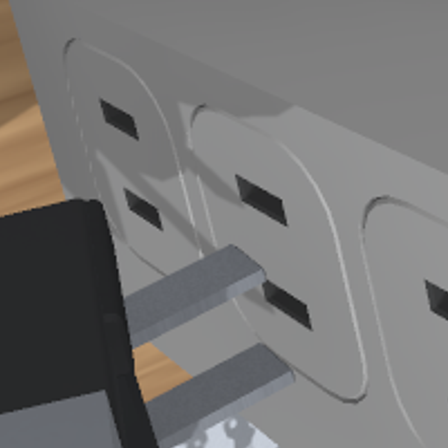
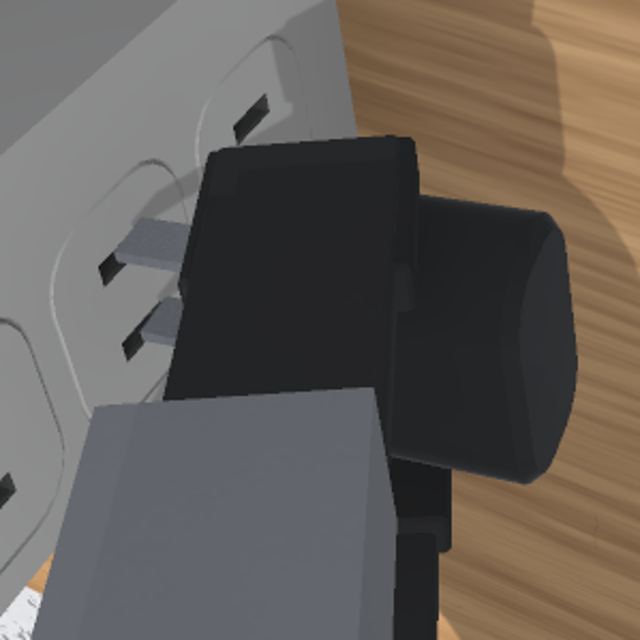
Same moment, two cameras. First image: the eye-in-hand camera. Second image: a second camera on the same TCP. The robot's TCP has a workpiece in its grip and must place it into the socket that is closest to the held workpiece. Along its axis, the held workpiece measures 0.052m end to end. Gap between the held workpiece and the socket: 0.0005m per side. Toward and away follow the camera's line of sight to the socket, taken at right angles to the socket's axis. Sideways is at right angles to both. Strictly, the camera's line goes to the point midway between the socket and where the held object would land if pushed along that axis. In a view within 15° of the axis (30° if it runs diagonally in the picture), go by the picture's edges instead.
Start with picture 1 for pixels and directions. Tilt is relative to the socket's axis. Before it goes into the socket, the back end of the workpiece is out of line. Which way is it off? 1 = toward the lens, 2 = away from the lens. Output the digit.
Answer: 2
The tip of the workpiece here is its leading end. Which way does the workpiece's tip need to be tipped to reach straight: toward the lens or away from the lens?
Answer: Away from the lens, by 6°.
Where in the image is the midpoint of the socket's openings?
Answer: (273, 252)
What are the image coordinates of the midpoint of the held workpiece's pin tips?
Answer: (265, 311)
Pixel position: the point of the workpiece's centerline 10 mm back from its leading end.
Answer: (183, 353)
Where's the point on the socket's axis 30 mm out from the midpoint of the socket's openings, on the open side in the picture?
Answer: (30, 386)
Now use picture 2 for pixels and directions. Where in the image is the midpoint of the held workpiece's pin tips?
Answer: (140, 278)
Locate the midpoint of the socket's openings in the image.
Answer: (133, 293)
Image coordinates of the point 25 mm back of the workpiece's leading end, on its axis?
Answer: (327, 312)
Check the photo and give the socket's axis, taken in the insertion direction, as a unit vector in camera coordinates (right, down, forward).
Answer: [-0.90, -0.17, 0.40]
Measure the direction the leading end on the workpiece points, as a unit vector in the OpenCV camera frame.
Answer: [-0.93, -0.09, 0.35]
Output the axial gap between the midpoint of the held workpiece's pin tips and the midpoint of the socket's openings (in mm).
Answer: 3
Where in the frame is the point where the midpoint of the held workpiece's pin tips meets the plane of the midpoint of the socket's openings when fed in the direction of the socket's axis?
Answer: (117, 272)
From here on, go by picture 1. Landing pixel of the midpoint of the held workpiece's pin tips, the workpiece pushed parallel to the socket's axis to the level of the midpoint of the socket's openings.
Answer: (291, 296)
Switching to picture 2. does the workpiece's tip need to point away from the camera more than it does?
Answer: yes
